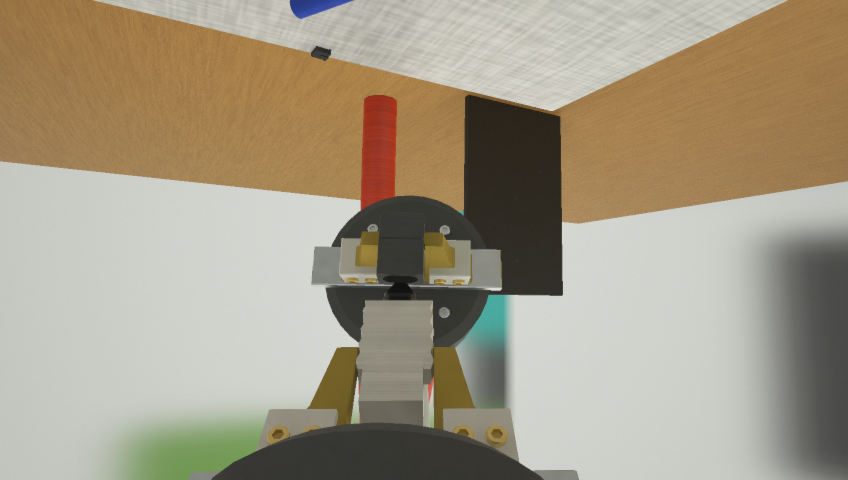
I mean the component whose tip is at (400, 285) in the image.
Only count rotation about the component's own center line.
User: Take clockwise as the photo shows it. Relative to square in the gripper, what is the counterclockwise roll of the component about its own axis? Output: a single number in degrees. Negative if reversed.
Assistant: 0.0

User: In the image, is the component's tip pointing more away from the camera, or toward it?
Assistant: away
